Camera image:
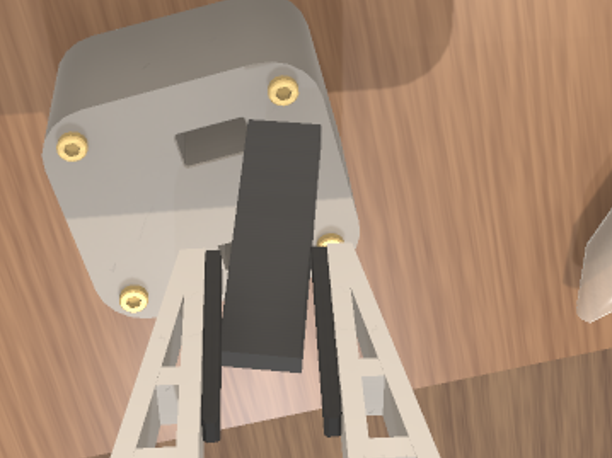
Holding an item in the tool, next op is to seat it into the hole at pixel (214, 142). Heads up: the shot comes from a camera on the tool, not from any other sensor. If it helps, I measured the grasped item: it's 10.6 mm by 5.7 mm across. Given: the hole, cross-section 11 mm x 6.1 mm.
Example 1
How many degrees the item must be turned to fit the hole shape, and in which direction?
13° counterclockwise

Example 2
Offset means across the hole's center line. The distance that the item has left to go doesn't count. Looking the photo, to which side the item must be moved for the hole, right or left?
Left

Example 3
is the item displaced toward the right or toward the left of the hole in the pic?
toward the right

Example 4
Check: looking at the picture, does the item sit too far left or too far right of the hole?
Too far right

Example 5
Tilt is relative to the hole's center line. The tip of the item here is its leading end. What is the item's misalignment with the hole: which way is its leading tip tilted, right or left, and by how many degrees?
Right, 11 degrees

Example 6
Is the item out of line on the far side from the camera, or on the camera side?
On the camera side, 6.2 mm.

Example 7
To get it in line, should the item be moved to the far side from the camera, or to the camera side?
To the far side from the camera, 6.2 mm.

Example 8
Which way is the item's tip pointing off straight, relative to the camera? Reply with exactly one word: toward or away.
toward
